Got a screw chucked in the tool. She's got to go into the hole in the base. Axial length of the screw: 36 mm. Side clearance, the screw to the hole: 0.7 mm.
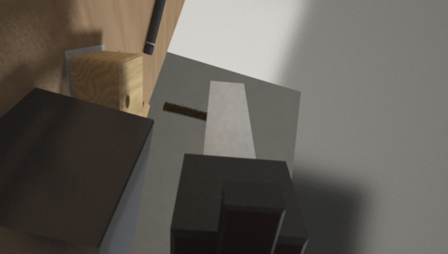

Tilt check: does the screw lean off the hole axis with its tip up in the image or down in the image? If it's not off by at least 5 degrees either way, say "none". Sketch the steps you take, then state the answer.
Tip at (163, 105)
20 mm back along its center line: (202, 115)
If it were straight, that would be at (203, 109)
The difference has a component of 6.7 px down in the image
At about 1.98 px/mm, that's 6.7 / 1.98 = 3.4 mm
Its back end leans asin(3.4 / 20) = 10° that way, so its tip points up in the image
So: Up
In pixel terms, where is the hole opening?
(127, 101)
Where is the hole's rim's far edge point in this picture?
(129, 101)
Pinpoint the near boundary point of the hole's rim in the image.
(125, 101)
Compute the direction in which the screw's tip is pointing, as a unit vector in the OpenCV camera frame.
[-0.96, -0.24, -0.13]
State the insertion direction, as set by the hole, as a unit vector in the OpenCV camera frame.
[-1.00, -0.08, -0.04]
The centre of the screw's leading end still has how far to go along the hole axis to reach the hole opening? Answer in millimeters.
18.7 mm
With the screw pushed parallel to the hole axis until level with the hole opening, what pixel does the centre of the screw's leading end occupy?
(125, 102)
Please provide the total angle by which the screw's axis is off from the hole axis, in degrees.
11 degrees
